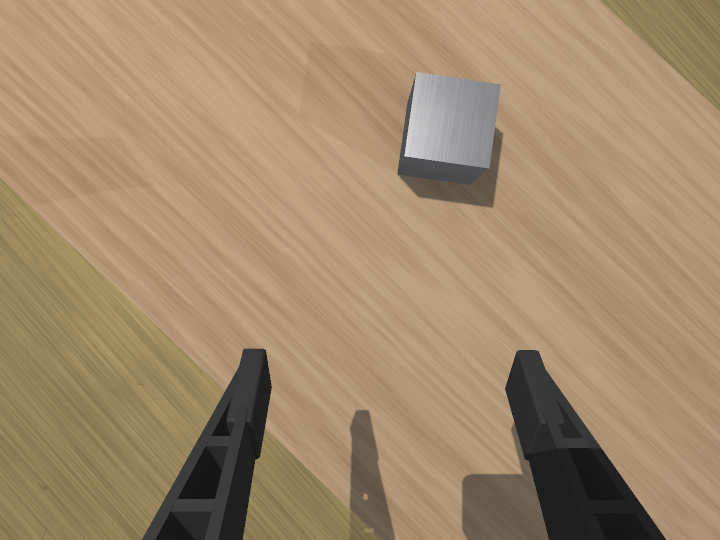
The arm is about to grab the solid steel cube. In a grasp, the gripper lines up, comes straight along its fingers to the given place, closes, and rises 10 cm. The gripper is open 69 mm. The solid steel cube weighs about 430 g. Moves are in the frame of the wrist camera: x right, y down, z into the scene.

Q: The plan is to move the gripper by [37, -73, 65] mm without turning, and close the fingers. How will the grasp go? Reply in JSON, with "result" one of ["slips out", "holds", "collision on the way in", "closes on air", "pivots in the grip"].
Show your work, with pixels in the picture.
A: Open fingertips: [386, 161] and [551, 162]
Their height above the table: 50 mm
Way in: clear.
Between the pads: nothing. They close 10 mm short of it.
Answer: {"result": "closes on air"}
